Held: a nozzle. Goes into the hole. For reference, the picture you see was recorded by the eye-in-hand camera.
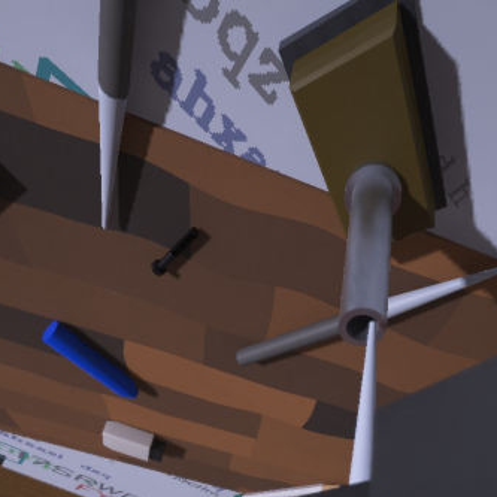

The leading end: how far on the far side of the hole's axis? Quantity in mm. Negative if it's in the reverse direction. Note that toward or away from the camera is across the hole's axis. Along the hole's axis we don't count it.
-3
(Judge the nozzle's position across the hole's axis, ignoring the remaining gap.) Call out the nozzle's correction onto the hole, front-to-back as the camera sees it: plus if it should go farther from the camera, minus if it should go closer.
+3 mm
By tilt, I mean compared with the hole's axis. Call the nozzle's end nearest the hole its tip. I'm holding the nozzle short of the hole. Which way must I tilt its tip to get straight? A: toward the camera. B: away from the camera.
B
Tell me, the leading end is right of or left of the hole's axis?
right
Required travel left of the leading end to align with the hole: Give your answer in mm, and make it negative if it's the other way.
2
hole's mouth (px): [362, 328]
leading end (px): [372, 323]
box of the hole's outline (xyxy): [346, 314, 378, 340]
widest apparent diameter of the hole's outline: 32 px
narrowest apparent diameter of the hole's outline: 26 px
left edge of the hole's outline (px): [346, 327]
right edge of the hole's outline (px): [378, 328]
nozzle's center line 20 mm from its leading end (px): [367, 410]
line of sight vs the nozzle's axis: 59.3°
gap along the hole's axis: 2 mm
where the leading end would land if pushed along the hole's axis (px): [373, 317]
